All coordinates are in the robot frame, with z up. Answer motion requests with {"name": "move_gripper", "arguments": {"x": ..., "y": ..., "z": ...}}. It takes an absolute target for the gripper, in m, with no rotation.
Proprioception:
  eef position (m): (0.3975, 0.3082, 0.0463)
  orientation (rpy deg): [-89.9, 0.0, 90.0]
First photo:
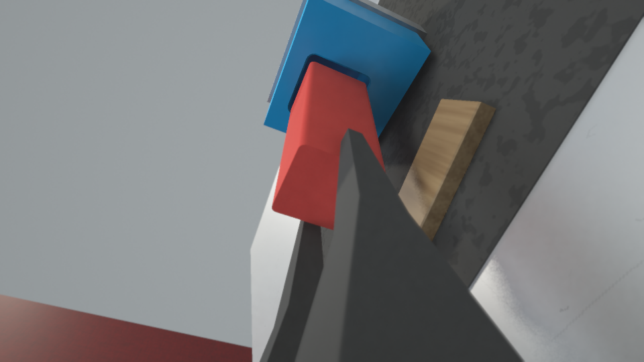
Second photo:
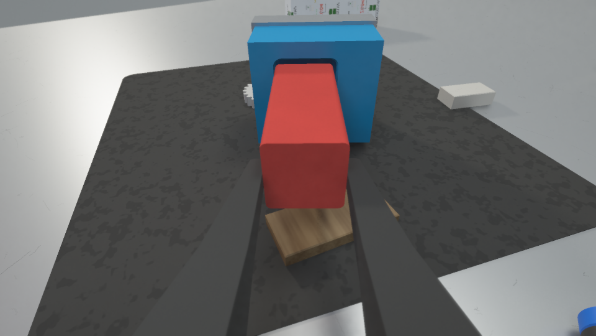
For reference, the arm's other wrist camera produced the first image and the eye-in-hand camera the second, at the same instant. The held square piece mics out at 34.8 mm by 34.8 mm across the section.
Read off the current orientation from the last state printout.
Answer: [-89.9, 0.0, 90.0]
